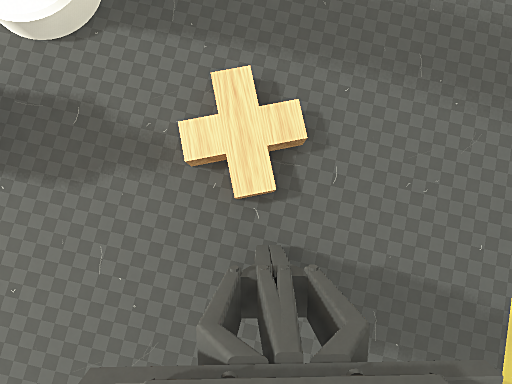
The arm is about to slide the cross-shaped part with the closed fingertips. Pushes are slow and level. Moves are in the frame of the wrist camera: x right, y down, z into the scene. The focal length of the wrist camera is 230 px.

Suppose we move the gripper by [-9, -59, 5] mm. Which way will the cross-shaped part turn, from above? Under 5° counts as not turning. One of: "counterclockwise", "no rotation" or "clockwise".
no rotation

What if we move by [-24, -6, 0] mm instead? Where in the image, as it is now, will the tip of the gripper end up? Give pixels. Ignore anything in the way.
[233, 252]

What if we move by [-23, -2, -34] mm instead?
[230, 276]
